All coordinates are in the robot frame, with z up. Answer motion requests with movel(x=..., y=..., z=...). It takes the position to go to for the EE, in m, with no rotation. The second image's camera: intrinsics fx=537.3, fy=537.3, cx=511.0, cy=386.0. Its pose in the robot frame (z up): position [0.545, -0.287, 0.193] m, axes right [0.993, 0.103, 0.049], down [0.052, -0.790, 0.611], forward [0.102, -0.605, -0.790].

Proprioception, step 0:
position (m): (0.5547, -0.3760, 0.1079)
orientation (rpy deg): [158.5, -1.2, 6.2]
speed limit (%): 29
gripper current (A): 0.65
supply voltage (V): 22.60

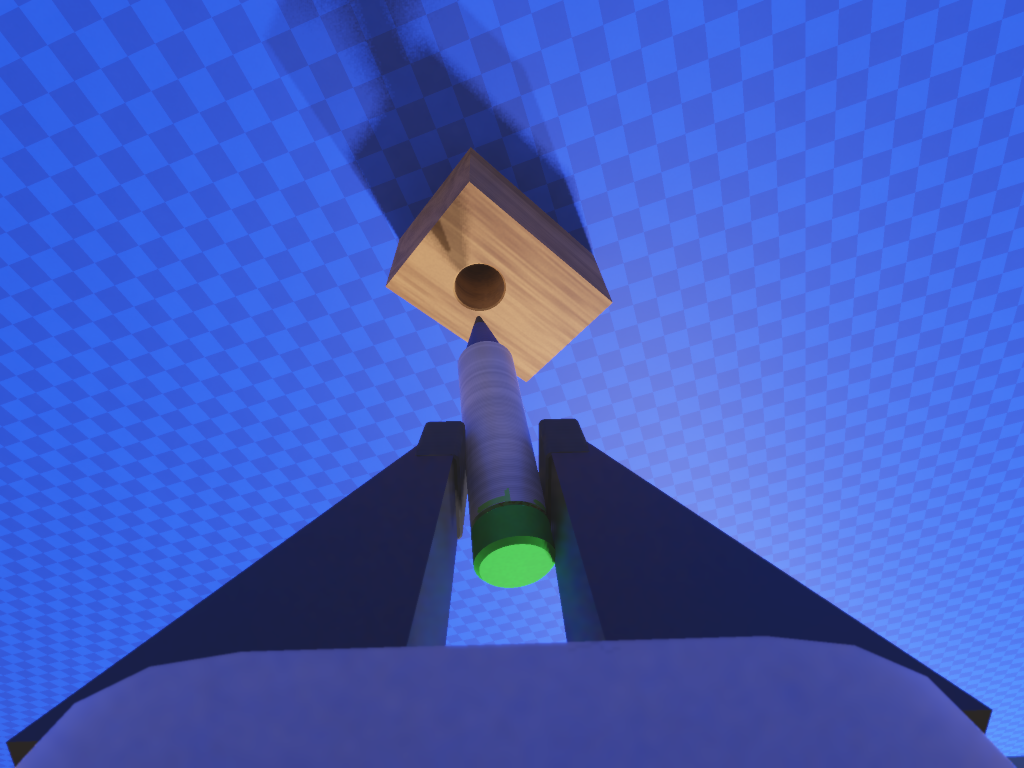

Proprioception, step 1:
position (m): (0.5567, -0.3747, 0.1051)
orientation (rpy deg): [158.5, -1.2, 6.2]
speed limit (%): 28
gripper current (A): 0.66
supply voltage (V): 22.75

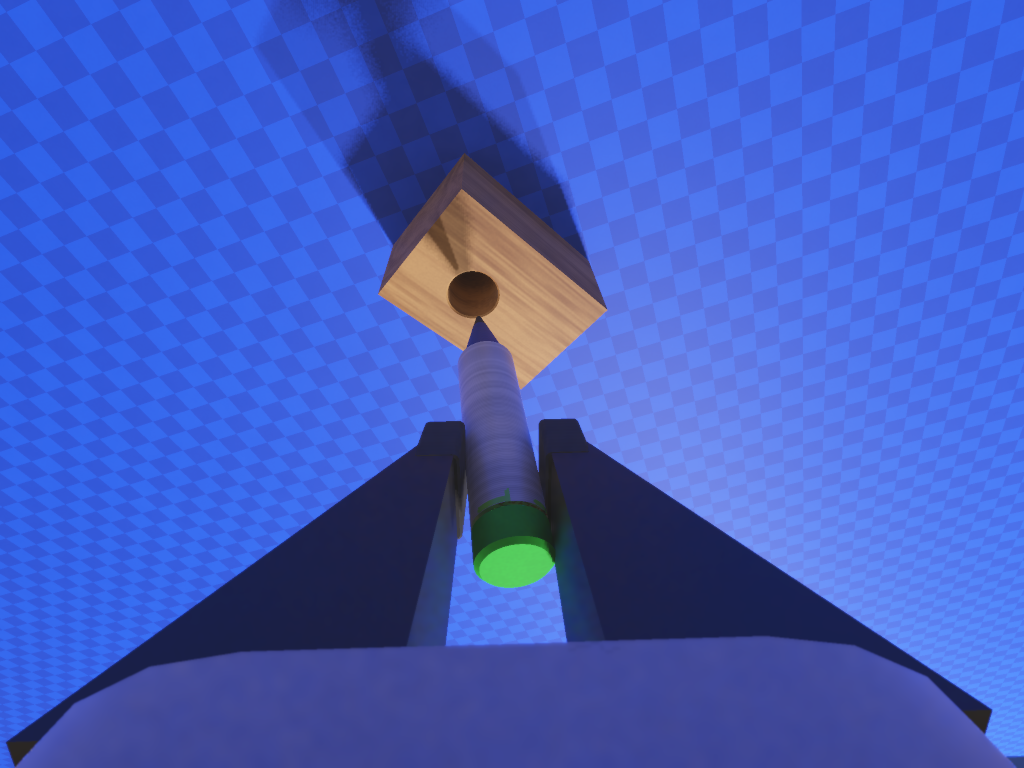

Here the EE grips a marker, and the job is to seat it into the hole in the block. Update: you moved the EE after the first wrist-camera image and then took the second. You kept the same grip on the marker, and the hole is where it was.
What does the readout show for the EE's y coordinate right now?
-0.3747
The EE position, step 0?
(0.5547, -0.3760, 0.1079)
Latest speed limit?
28%
